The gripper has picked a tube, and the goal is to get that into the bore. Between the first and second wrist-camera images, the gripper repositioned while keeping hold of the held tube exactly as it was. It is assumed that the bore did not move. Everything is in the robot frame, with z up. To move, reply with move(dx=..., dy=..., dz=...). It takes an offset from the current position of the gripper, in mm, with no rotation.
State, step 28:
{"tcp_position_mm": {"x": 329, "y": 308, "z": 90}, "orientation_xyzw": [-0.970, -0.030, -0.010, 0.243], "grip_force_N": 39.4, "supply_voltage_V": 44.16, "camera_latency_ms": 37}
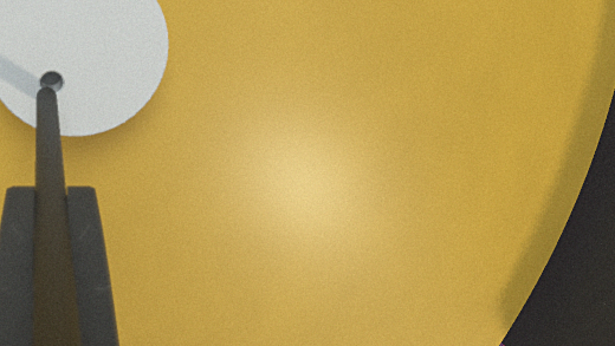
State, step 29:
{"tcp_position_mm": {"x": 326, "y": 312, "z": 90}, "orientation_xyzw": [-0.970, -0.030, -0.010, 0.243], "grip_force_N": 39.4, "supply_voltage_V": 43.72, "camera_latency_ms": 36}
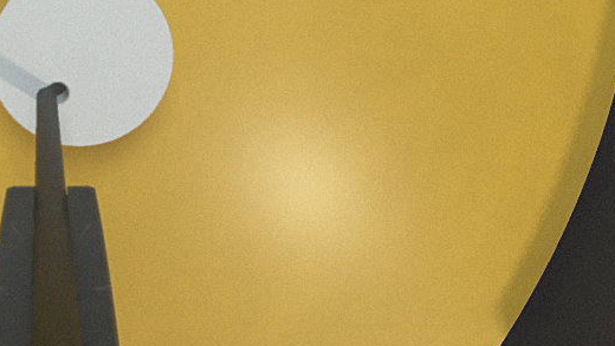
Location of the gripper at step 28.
{"x": 329, "y": 308, "z": 90}
